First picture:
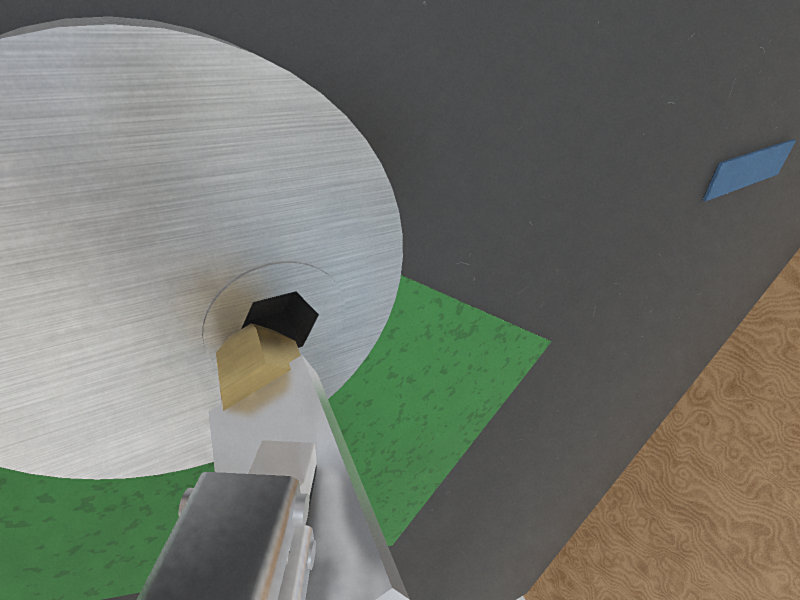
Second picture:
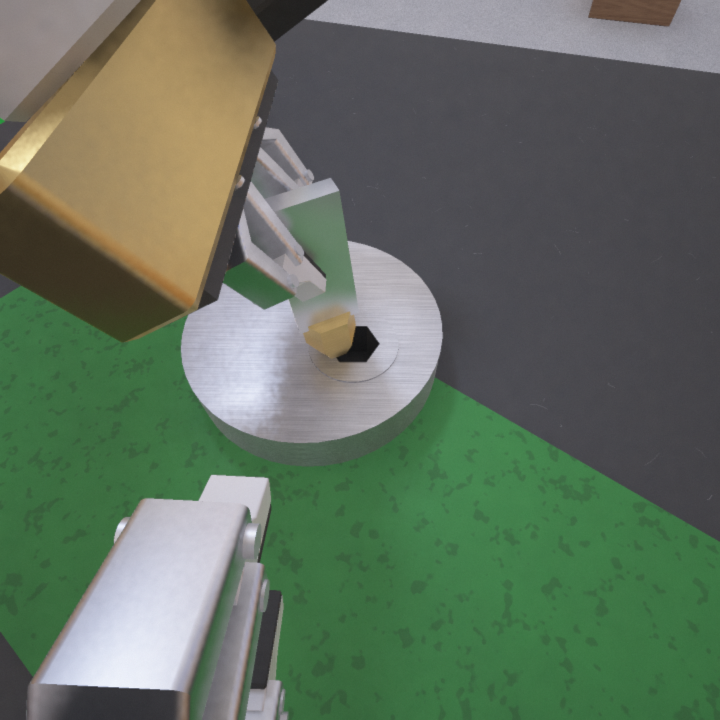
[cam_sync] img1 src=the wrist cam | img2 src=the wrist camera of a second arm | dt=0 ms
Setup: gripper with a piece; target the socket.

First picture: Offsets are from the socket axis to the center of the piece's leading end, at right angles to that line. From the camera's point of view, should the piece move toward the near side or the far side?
Toward the near side.
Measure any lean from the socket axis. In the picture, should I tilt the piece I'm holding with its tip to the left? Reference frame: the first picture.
Yes
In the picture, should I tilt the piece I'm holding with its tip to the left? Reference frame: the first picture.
Yes
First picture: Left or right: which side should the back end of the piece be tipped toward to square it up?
Right
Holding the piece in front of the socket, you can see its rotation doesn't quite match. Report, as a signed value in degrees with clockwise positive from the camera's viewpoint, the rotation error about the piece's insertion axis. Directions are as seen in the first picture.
-23 degrees
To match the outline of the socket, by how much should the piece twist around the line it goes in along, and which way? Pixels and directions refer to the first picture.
Clockwise, 23°.
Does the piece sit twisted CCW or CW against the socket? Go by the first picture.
It sits twisted 23° CCW.
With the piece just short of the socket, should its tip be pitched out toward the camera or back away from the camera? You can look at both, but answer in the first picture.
Out toward the camera
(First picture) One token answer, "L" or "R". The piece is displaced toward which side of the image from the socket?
L
